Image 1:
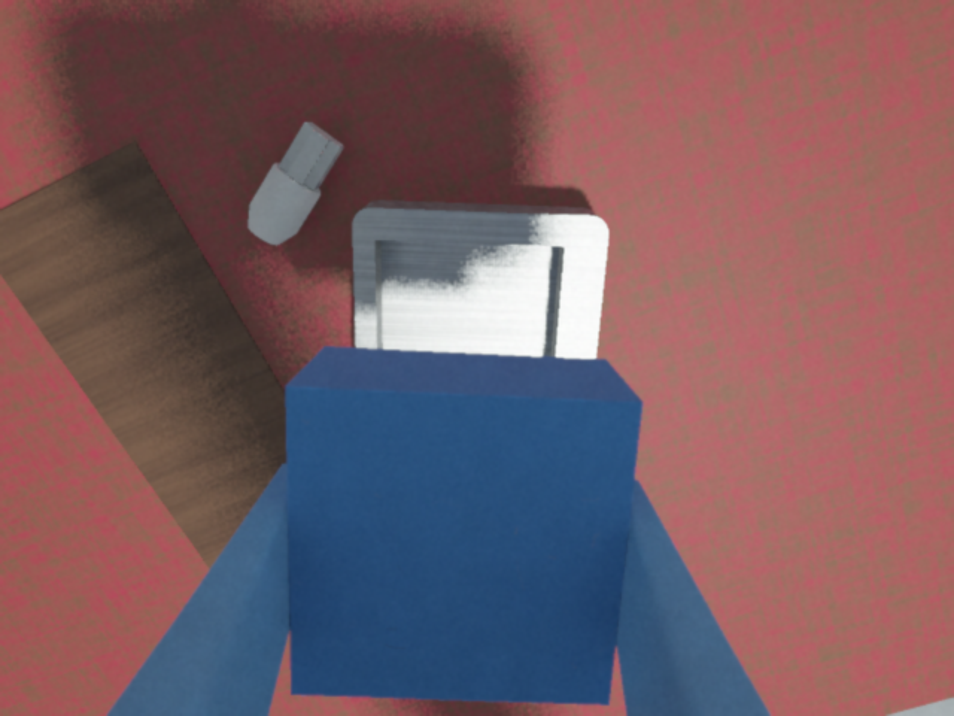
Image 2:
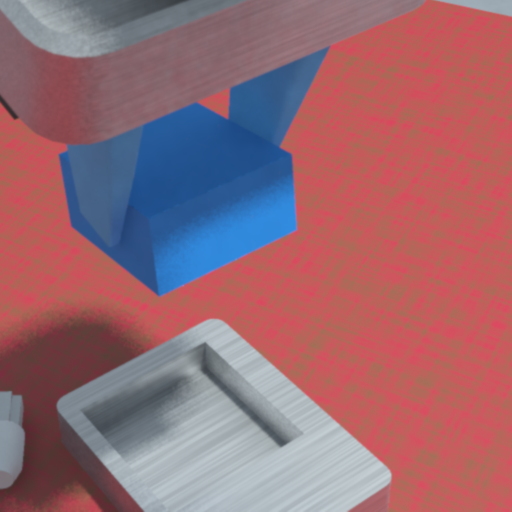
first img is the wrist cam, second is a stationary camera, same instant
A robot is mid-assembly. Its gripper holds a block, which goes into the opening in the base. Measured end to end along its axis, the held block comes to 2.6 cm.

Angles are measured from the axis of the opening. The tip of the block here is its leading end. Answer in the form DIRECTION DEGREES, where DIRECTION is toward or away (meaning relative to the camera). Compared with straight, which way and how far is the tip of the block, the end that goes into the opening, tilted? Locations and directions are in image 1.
away 7.3
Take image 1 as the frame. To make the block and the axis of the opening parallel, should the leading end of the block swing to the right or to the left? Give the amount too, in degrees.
0.6° right
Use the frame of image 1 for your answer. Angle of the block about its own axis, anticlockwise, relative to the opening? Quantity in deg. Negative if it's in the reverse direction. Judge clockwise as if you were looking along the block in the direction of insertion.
-0.9
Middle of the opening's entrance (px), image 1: [467, 333]
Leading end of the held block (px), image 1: [459, 482]
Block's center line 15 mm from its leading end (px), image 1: [458, 521]
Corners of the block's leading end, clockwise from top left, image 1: [325, 345], [605, 358], [581, 606], [325, 596]
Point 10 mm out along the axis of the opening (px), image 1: [466, 344]
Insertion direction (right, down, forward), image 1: [0.00, -0.35, 0.94]
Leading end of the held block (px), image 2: [181, 228]
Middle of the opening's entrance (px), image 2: [189, 421]
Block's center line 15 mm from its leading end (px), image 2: [176, 186]
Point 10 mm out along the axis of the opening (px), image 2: [188, 401]
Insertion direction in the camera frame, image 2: [0.07, 0.81, 0.58]
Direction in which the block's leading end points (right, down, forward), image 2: [0.13, 0.87, 0.48]
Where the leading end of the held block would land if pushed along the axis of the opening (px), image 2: [190, 421]
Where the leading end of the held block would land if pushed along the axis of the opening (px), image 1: [467, 334]
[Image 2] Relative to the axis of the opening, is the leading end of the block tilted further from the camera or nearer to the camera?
Nearer
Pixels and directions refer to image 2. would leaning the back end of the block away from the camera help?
no
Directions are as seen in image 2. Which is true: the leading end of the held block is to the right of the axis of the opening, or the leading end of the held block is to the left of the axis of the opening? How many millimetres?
0.2 mm right
